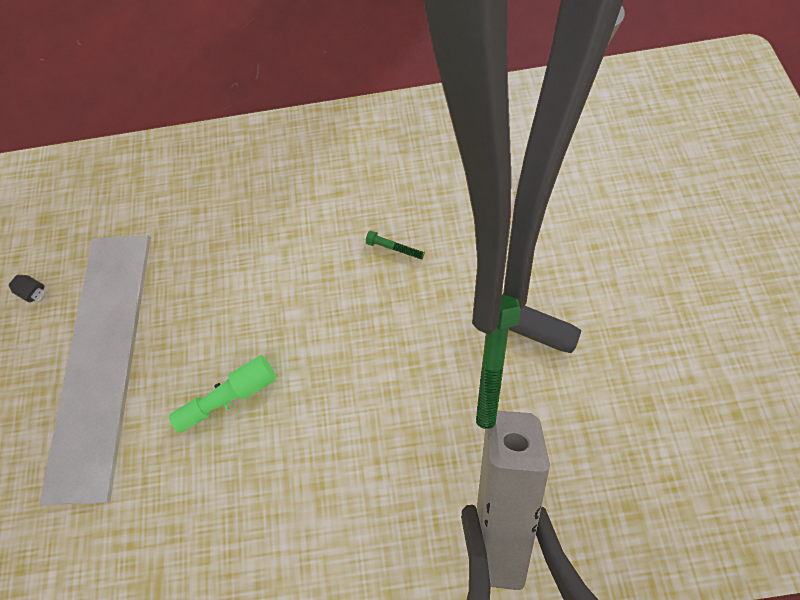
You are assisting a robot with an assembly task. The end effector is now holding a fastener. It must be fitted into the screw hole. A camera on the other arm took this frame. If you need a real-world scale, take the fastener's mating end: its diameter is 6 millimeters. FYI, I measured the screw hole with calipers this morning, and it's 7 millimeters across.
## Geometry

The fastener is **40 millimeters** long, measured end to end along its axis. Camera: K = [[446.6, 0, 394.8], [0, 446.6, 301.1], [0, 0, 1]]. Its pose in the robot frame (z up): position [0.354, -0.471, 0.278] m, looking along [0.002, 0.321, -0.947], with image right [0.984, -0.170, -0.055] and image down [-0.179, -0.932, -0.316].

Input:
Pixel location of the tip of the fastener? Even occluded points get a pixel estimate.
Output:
(485, 422)
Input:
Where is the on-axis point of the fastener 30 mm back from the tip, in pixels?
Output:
(496, 335)
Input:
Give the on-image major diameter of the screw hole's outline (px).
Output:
26 px
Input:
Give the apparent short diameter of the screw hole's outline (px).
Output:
17 px
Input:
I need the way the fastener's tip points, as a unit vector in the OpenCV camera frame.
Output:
[-0.01, 0.89, 0.45]
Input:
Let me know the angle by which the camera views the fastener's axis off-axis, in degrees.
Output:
49°
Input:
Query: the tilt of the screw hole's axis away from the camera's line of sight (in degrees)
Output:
46°
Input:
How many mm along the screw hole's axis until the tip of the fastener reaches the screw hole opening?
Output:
1.2 mm
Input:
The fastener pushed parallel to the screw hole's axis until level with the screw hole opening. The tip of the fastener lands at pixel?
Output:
(485, 425)
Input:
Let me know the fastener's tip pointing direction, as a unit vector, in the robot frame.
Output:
[-0.16, -0.68, -0.71]
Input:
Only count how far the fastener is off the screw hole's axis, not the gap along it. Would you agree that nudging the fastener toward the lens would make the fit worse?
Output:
No
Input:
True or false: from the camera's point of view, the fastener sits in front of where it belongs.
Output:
False
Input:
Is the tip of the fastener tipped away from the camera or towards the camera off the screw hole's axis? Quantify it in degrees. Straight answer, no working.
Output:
towards, 1°
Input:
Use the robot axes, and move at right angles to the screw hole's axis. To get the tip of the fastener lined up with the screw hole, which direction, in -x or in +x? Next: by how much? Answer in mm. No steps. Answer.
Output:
+x, 7.0 mm
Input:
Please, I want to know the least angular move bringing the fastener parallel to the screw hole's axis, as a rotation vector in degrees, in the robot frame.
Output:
[1, -1, 1]
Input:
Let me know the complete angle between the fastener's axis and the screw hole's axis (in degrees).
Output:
1°
